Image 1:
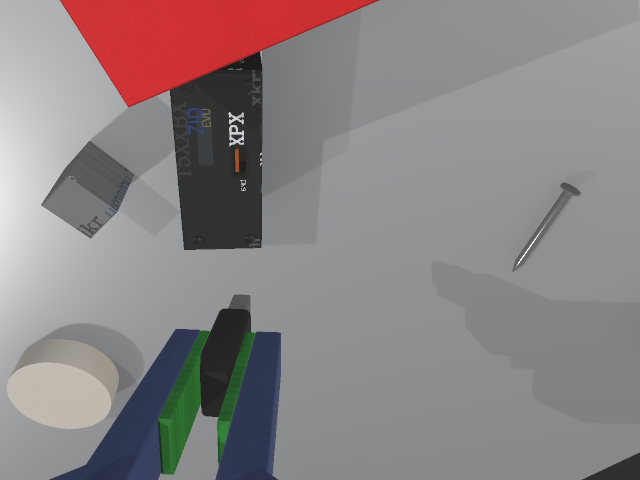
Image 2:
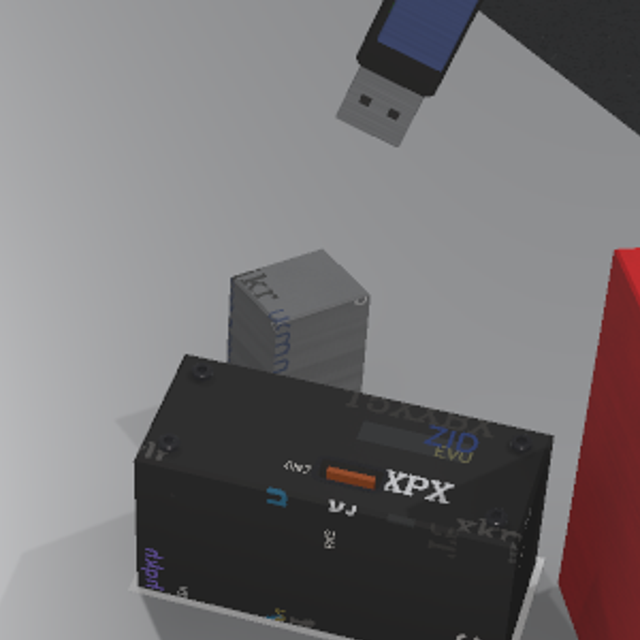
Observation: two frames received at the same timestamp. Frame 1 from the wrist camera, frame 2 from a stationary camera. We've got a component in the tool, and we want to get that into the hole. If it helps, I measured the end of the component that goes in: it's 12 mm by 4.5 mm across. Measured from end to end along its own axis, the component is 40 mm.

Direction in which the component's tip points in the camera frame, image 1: [0.03, -0.30, 0.95]
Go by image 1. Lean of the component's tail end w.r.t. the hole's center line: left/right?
Left
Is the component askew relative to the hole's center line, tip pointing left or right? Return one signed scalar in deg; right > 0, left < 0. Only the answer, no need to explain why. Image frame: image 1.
9
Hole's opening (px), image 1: (239, 161)
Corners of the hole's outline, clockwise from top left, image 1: (232, 146), (246, 146), (246, 176), (233, 176)
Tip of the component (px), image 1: (242, 314)
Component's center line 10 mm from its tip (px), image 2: (392, 81)
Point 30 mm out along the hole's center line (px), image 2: (356, 362)
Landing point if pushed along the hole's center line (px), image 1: (237, 163)
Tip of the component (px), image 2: (369, 127)
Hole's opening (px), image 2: (350, 474)
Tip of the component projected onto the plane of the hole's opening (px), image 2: (348, 471)
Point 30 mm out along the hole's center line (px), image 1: (241, 204)
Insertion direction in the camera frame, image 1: [-0.12, -0.59, 0.80]
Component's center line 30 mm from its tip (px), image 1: (222, 371)
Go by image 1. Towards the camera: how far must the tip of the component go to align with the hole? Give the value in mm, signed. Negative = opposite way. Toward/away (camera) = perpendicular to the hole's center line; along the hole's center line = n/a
0.5
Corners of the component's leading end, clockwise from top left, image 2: (340, 105), (403, 136), (397, 149), (334, 118)
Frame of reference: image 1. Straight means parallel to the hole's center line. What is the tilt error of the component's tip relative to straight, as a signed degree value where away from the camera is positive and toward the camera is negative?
+19°
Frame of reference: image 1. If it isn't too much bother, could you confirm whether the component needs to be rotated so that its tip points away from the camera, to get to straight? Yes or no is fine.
No
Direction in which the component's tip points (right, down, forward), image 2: [-0.34, 0.68, 0.64]
